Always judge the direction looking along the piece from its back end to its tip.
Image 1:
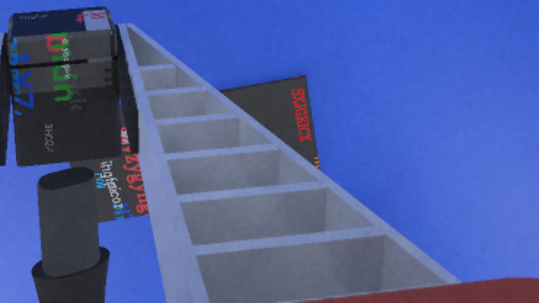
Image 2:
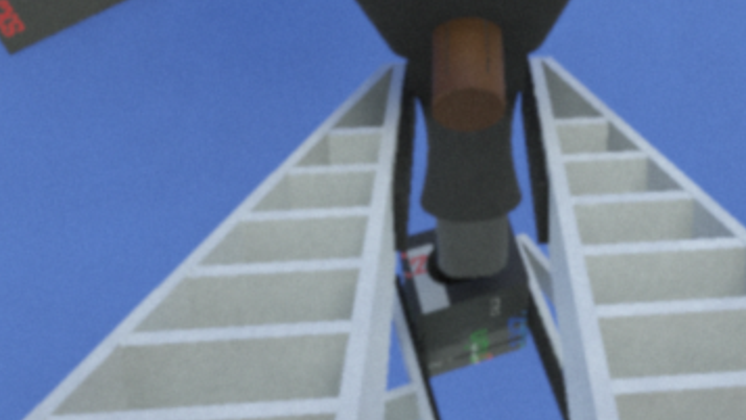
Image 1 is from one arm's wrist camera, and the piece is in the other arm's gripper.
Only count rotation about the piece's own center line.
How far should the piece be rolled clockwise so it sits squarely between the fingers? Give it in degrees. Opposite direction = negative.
0
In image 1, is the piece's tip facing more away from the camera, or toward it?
toward
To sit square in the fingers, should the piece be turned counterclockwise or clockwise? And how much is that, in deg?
0°
